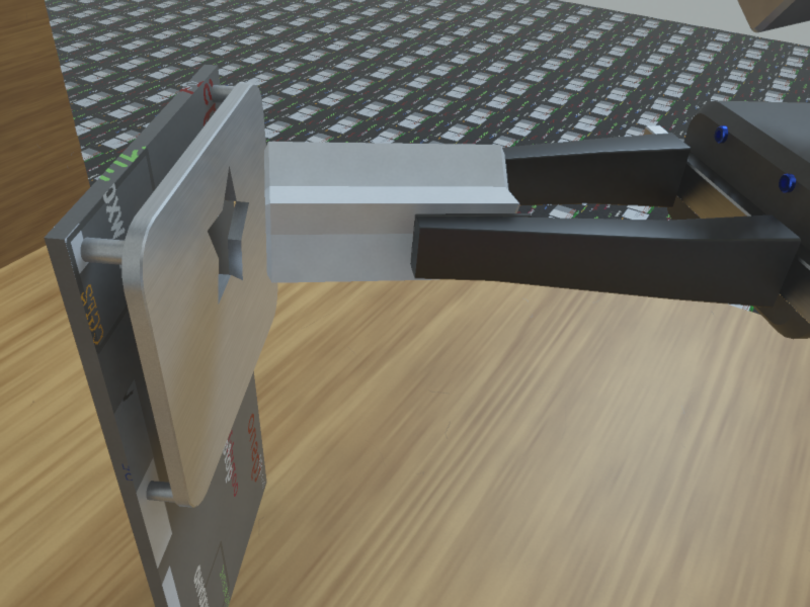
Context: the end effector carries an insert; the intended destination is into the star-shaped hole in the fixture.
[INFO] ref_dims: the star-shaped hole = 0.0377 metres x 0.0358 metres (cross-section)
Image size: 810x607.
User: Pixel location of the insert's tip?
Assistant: (265, 215)
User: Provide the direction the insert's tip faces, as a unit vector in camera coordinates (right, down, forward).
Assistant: [-0.98, 0.02, -0.17]
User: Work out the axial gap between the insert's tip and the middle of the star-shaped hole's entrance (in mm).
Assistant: 12.3 mm
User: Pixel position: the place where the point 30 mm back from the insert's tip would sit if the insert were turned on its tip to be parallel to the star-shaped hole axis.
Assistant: (381, 224)
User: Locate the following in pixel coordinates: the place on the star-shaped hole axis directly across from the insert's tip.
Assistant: (274, 240)
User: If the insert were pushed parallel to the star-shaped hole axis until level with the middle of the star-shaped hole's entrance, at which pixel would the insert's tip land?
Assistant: (219, 211)
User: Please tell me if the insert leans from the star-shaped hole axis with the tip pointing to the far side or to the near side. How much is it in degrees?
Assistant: near side, 14°
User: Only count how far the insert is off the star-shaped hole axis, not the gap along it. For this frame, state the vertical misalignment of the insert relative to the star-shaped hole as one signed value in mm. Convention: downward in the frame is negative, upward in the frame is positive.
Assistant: +6.5 mm
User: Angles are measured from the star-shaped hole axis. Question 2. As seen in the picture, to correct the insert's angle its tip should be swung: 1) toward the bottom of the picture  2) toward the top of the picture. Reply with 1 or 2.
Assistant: 2
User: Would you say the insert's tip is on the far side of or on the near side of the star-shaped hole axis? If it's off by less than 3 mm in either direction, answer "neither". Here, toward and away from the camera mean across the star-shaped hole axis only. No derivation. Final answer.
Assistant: near side
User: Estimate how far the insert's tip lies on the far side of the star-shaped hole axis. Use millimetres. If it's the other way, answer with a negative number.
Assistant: -11.1
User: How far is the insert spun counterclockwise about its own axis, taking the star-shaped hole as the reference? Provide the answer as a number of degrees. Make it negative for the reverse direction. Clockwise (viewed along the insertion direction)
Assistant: -3
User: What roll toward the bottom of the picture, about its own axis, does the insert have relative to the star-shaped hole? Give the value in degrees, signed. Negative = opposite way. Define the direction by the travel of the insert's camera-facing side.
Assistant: -3
